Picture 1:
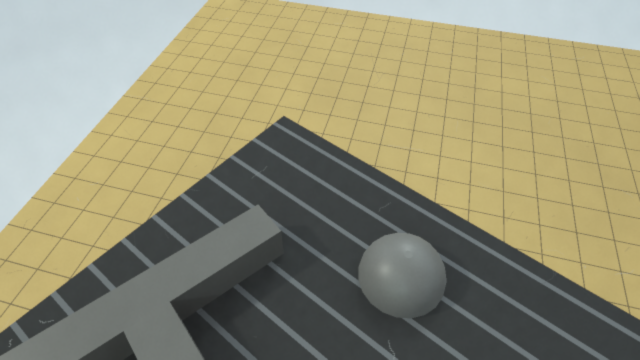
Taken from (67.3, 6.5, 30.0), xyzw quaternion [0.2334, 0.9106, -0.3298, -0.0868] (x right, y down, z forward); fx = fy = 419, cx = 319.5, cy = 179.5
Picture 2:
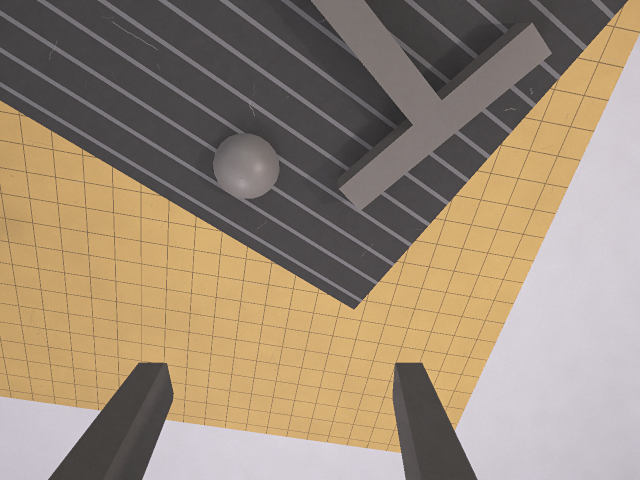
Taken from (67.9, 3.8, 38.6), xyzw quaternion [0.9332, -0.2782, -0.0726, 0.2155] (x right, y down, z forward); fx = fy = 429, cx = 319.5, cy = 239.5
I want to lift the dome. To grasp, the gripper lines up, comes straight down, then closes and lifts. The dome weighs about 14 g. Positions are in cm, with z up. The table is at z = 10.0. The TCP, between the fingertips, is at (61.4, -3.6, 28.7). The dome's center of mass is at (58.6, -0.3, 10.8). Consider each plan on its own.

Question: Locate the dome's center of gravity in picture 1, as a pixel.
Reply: (403, 268)

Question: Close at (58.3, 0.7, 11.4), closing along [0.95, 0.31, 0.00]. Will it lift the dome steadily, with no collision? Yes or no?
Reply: No

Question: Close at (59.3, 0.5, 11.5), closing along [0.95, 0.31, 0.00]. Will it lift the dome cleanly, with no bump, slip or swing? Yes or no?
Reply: No
